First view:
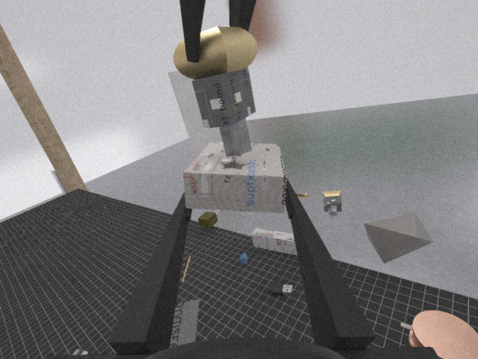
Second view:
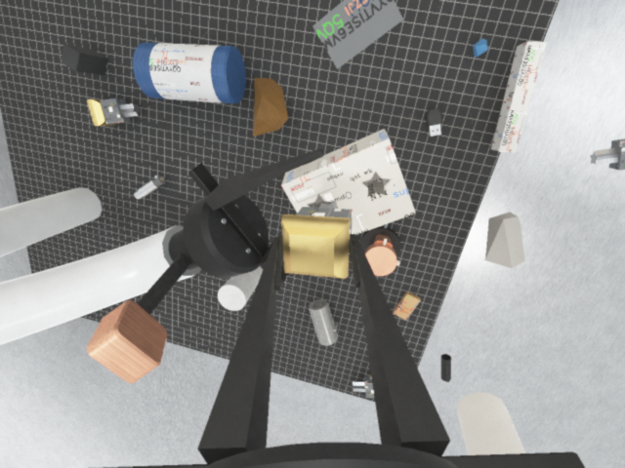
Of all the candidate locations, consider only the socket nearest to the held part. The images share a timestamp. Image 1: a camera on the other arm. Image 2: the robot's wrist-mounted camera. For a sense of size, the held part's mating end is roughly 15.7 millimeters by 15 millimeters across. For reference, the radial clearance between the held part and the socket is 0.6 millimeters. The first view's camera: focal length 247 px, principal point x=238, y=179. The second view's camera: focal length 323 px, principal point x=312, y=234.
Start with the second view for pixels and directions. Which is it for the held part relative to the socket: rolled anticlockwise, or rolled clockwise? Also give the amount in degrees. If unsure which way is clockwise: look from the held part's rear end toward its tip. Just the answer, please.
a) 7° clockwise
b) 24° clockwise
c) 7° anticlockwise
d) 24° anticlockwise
b
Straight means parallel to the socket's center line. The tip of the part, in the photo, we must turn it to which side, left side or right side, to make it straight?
left
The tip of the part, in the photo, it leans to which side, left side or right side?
right
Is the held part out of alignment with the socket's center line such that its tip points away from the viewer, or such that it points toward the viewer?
Away
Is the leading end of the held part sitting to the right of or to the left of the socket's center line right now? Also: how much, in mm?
Right, 7.5 mm
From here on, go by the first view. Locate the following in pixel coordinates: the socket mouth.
x=233, y=164
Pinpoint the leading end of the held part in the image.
x=238, y=152
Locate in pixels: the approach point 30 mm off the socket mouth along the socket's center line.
x=233, y=111
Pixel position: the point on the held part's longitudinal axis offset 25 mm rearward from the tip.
x=229, y=110
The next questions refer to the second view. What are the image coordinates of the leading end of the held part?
x=331, y=210
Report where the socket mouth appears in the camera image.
x=320, y=207
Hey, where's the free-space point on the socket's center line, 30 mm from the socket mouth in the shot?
x=319, y=232
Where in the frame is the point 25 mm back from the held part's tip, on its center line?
x=325, y=224
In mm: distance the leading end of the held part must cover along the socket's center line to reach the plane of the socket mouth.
5.3 mm
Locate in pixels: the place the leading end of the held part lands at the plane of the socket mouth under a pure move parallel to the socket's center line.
x=332, y=206
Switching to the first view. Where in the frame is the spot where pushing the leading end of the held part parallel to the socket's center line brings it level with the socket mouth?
x=238, y=161
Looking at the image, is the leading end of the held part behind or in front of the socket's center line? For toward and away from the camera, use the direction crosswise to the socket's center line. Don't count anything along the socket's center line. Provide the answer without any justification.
Behind
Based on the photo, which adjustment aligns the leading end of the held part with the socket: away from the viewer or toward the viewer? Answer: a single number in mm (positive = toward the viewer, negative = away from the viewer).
6.9
